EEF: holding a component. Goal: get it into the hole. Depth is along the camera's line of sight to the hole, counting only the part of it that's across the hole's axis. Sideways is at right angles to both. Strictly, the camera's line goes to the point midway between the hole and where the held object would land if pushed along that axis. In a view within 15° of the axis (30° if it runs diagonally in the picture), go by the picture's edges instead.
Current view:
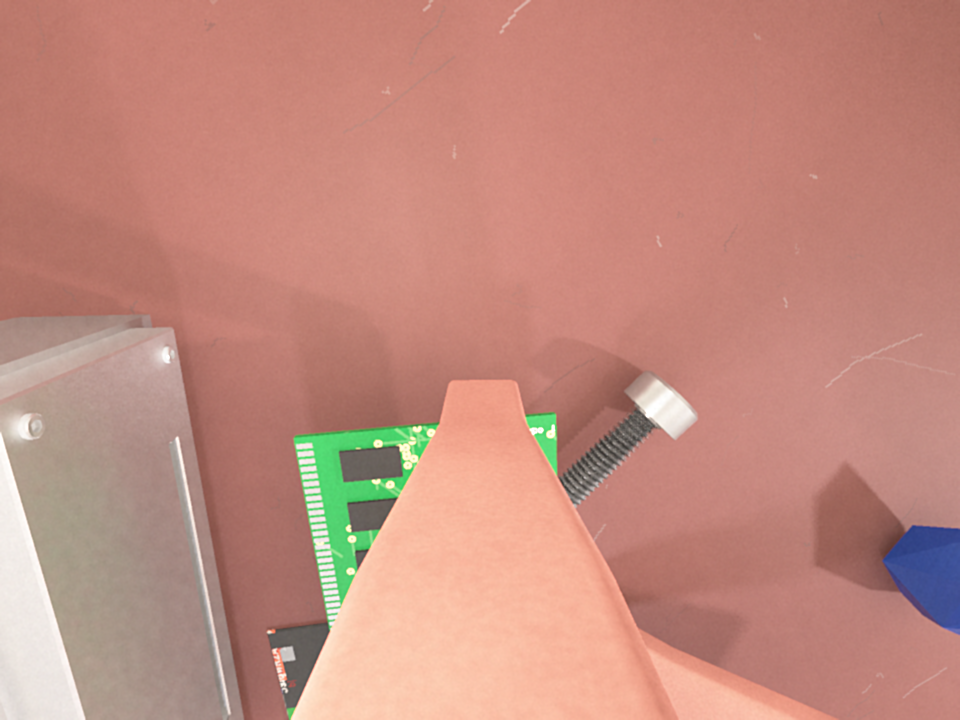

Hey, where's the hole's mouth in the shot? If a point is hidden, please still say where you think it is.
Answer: (203, 593)
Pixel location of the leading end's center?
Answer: (322, 587)
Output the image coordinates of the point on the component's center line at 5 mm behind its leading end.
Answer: (341, 585)
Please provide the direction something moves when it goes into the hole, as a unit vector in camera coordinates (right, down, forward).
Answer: [-1.00, 0.03, -0.08]
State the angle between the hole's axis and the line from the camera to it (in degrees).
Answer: 67.1°
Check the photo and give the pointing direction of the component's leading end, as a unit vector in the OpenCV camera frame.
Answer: [-0.99, 0.08, -0.06]
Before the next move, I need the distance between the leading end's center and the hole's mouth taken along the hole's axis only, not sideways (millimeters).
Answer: 32 mm
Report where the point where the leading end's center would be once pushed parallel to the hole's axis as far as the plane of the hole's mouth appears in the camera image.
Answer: (191, 596)
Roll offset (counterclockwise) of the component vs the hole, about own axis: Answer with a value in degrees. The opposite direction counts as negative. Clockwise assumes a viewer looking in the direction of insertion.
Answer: 1.2
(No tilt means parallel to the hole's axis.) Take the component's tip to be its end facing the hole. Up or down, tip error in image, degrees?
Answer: Down 2.2°
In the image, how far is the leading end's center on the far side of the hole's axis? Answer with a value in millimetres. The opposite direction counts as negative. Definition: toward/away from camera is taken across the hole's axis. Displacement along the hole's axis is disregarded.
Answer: -6
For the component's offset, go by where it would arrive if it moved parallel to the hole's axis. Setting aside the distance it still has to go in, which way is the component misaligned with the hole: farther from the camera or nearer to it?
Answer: Nearer
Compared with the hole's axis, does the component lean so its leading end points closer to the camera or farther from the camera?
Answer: farther
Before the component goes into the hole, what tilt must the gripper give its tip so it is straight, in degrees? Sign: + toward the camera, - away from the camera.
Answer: +2.2°
